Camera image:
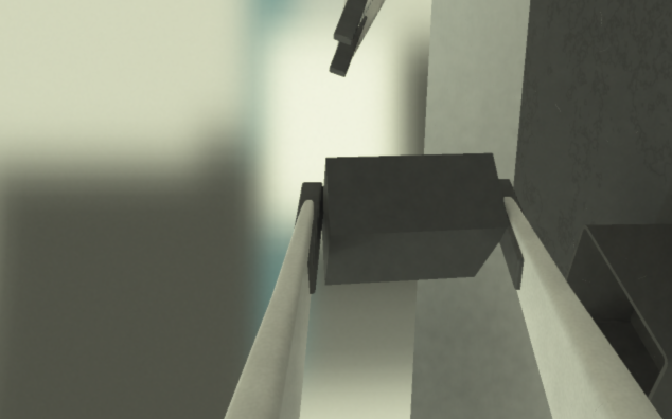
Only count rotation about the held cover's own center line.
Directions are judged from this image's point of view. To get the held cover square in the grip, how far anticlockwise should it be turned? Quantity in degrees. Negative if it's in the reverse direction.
6.2
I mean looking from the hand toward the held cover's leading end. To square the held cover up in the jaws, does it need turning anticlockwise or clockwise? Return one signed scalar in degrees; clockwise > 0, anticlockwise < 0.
-6.2
